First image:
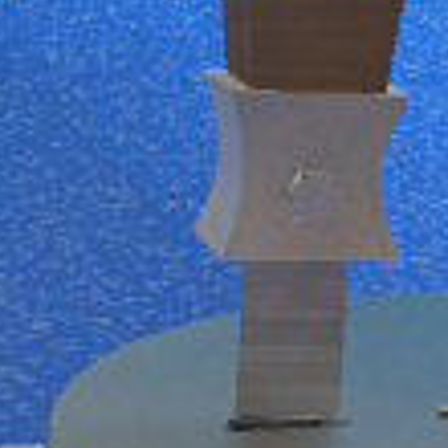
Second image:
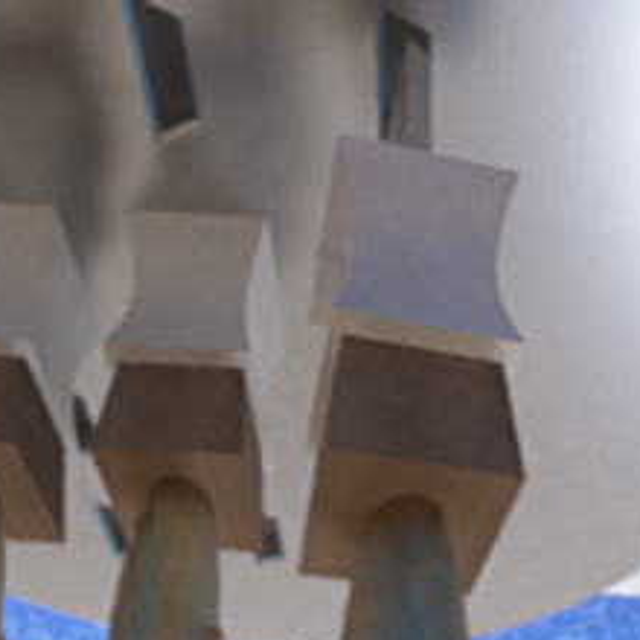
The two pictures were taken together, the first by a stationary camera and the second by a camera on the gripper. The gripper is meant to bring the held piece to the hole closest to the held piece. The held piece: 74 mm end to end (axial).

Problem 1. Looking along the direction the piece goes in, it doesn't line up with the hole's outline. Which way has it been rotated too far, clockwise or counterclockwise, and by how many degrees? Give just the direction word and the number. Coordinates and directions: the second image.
clockwise 12
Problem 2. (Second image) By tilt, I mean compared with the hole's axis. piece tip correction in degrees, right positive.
2
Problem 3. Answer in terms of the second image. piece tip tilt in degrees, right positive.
-2
